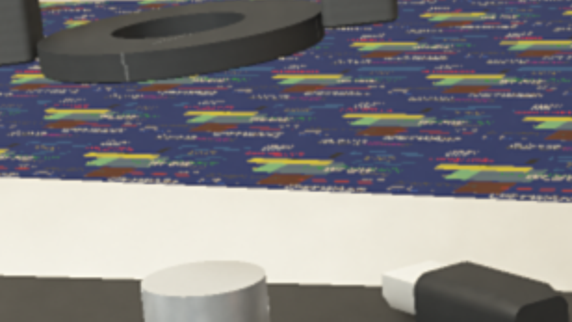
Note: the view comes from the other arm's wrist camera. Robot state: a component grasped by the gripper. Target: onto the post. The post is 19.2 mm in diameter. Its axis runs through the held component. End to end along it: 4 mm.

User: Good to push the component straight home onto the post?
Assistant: Yes. It's lined up and straight, so guide it straight on.
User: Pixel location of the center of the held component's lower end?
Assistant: (181,53)
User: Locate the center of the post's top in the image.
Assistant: (202,277)
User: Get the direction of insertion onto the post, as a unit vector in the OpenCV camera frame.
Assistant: [0.13, 0.96, 0.26]
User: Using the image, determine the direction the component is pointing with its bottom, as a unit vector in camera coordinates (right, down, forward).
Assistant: [0.15, 0.96, 0.26]
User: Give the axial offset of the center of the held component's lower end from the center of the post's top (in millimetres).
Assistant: 35.0 mm
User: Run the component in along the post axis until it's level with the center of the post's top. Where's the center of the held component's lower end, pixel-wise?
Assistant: (203,277)
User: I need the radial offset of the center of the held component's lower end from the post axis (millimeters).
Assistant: 0.4 mm
